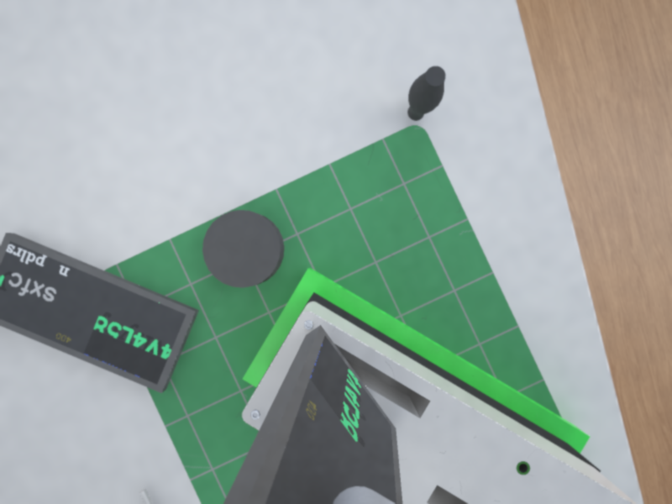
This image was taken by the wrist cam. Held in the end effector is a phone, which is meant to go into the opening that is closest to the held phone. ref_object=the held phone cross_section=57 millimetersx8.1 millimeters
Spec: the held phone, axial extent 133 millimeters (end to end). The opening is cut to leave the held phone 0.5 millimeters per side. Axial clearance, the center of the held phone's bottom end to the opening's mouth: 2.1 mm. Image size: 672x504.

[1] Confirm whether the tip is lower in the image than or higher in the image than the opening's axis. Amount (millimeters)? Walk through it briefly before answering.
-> Tip at x=351, y=381, opening at x=369, y=376
Gap along the axis ≈ 2.1 mm
Pushed straight in, it lands at x=350, y=380
Its miss has a component of 4.1 px down in the image
Scale that way ≈ 2.24 px/mm
Offset = 4.1 / 2.24 = 1.8 mm
So: Lower, 1.8 mm
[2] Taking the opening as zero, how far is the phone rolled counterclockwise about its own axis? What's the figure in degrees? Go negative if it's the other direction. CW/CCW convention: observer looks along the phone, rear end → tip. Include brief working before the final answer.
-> Across its tip, its midline runs from x=343, y=386 to x=358, y=376
Matched to the opening, that would run from x=346, y=389 to x=355, y=374
So it's rolled about 24° clockwise
So: -24
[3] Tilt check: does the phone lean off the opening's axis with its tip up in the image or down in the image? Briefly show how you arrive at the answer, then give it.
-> Tip at x=351, y=381
50 mm back along its center line: x=344, y=434
If it were straight, that would be at x=354, y=418
The difference has a component of 17.0 px down in the image
At about 2.92 px/mm, that's 17.0 / 2.92 = 5.8 mm
Its rear end leans asin(5.8 / 50) = 7° that way, so its tip points up in the image
So: Up
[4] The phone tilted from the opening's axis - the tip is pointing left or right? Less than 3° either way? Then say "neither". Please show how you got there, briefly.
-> Tip at x=351, y=381
50 mm back along its center line: x=344, y=434
If it were straight, that would be at x=354, y=418
The difference has a component of 10.1 px left
At about 2.91 px/mm, that's 10.1 / 2.91 = 3.5 mm
Its rear end leans asin(3.5 / 50) = 4° that way, so its tip points right
So: Right
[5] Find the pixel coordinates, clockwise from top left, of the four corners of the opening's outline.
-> x=318, y=334, x=430, y=400, x=420, y=418, x=308, y=351
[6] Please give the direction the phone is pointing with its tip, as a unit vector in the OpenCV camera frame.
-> [0.08, -0.11, 0.99]
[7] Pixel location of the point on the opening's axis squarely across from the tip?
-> x=369, y=377
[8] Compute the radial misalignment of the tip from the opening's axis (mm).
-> 8.4 mm
